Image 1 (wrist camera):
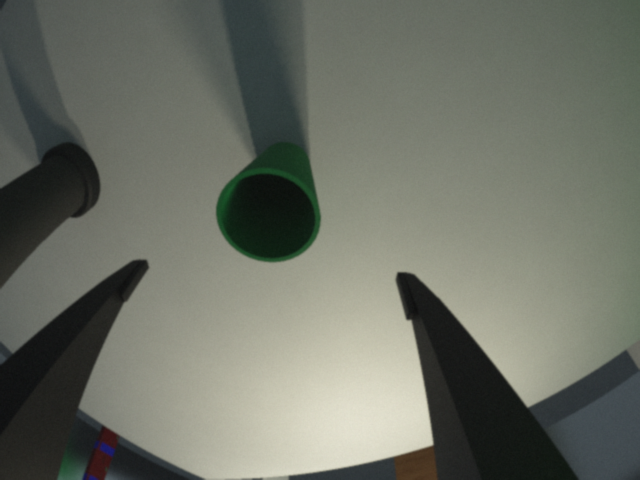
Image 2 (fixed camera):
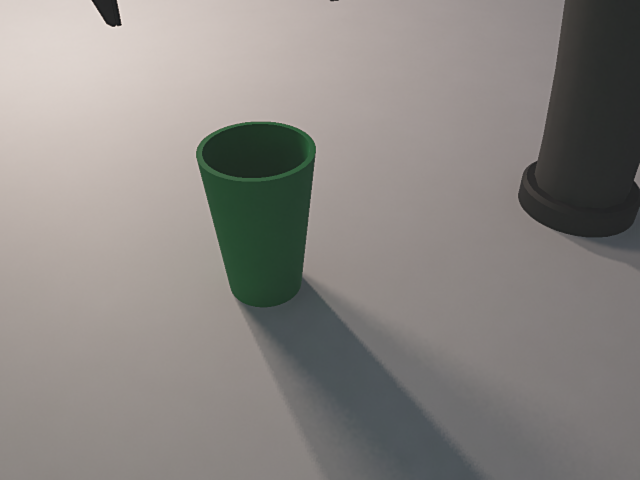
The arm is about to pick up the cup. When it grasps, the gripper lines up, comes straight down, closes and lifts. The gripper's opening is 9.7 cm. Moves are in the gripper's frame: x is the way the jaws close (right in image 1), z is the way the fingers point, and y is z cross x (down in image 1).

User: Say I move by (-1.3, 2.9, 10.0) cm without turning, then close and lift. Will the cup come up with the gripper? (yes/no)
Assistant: yes

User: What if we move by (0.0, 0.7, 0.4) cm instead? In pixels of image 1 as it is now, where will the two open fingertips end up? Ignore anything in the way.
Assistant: (157, 271) and (390, 283)

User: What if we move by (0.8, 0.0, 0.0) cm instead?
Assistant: (166, 264) and (416, 276)

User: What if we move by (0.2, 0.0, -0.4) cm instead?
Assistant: (150, 268) and (404, 281)

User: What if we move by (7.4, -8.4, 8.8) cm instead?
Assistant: (338, 40) and (501, 67)

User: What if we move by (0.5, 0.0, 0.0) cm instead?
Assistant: (158, 264) and (407, 275)

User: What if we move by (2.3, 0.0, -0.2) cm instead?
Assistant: (199, 269) and (453, 279)

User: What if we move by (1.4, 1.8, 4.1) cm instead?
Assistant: (214, 246) and (401, 254)

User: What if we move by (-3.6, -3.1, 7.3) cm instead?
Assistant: (143, 142) and (308, 139)
